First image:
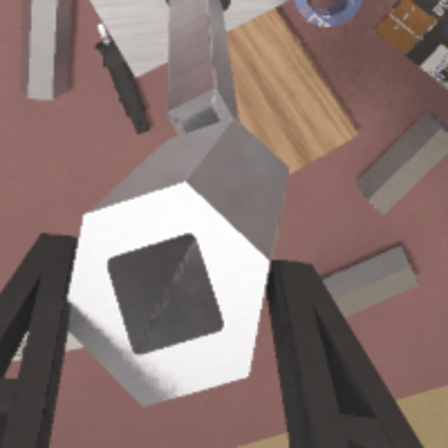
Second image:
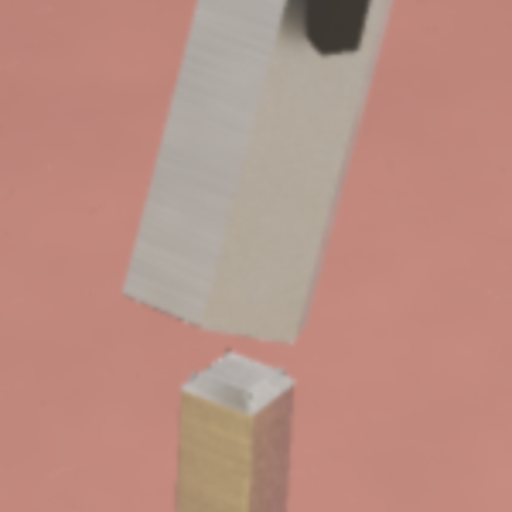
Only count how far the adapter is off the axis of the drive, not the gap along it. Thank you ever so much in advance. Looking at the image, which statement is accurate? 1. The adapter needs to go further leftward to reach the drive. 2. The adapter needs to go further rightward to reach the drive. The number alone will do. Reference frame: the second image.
2
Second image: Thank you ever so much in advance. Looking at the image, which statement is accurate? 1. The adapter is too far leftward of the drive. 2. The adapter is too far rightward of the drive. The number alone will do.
1
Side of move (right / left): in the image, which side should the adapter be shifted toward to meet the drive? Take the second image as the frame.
Right
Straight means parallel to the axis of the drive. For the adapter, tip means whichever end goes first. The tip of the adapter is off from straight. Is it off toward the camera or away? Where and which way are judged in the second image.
toward
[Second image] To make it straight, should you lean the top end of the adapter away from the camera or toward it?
toward
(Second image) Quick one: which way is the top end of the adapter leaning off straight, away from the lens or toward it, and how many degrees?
Away from the lens, 18°
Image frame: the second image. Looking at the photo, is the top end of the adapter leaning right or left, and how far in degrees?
Right, 11°
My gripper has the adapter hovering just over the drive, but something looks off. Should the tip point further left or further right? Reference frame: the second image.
Further right.
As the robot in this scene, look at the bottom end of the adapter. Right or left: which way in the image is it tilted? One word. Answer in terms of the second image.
left
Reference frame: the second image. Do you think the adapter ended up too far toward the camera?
Yes
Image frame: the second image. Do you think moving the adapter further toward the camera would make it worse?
Yes
